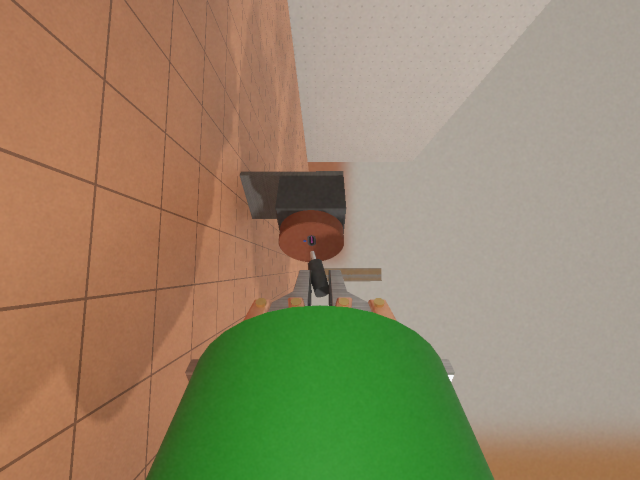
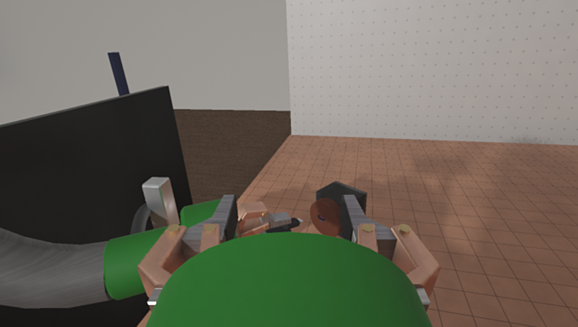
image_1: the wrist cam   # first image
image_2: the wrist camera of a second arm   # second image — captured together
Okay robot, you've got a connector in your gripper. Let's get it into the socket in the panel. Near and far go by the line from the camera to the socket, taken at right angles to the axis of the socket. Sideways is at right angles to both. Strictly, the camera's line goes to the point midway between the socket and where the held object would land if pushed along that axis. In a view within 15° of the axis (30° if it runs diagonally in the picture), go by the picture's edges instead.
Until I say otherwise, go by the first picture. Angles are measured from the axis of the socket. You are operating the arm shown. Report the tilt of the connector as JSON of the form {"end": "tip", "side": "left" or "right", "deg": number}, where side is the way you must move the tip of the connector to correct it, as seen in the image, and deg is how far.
{"end": "tip", "side": "right", "deg": 13.3}
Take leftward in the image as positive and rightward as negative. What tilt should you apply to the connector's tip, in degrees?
-13.3°
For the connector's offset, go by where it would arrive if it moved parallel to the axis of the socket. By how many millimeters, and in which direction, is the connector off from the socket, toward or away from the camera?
12.6 mm toward the camera
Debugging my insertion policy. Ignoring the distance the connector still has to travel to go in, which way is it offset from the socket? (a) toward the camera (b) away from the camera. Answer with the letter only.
a
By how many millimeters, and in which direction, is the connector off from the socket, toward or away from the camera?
12.6 mm toward the camera
